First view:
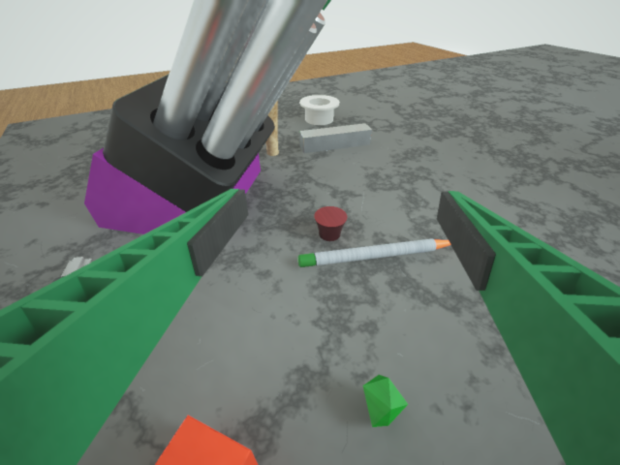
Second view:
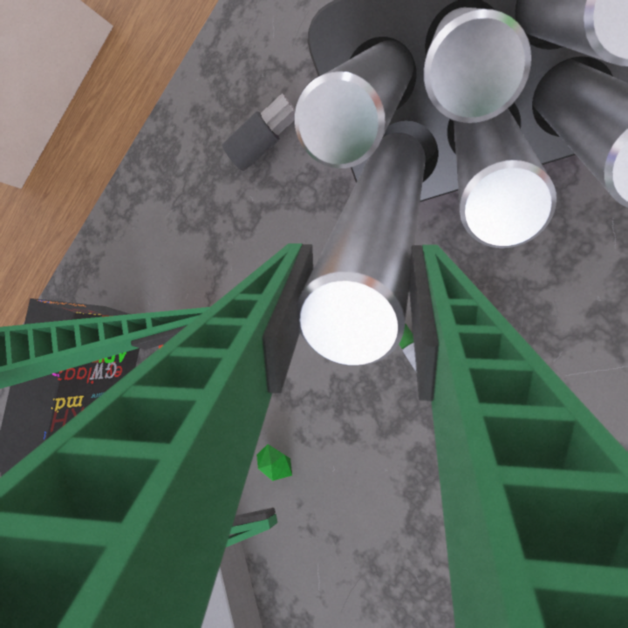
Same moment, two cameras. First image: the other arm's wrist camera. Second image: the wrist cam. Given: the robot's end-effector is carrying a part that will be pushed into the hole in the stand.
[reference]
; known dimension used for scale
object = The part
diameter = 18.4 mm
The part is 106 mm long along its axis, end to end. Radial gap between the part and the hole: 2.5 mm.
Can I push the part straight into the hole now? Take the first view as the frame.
Yes. It's lined up and straight, so guide it straight in.
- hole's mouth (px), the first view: (216, 154)
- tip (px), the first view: (217, 147)
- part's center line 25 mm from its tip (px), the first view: (236, 112)
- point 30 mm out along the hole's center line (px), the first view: (238, 113)
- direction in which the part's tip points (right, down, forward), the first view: [-0.58, 0.53, 0.63]
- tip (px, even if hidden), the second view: (397, 159)
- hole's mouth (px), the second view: (404, 155)
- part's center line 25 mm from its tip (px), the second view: (391, 181)
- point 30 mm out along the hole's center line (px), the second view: (397, 181)
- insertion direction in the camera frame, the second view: [0.22, -0.51, 0.83]
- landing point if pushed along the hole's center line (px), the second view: (399, 155)
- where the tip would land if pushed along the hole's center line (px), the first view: (213, 154)
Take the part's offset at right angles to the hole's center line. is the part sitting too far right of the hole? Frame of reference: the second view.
no
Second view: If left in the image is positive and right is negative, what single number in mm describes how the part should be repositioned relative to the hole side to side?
-2 mm
